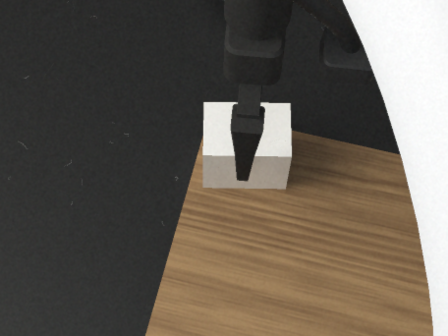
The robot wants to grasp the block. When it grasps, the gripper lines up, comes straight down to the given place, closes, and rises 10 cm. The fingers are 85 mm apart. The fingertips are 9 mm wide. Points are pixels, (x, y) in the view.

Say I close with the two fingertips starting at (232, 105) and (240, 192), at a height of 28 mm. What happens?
It's held firmly, and lifts cleanly.
